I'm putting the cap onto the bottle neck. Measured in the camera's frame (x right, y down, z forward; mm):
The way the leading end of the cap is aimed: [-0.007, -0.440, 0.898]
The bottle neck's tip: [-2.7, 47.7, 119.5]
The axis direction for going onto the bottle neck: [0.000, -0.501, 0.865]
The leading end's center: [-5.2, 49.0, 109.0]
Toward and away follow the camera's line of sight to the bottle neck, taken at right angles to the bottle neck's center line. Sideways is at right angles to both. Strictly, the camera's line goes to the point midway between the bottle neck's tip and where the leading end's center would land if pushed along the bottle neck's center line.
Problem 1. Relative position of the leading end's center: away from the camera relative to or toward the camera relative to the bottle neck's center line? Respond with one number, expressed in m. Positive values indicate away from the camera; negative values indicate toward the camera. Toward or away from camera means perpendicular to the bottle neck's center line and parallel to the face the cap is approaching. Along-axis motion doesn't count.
-0.0041
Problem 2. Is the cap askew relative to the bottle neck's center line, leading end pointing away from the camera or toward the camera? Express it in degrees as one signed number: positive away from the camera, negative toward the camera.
+4.0
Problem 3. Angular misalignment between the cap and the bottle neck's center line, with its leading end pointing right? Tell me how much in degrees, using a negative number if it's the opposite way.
-0.2
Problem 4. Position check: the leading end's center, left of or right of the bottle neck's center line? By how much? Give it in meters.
left, 0.0027 m
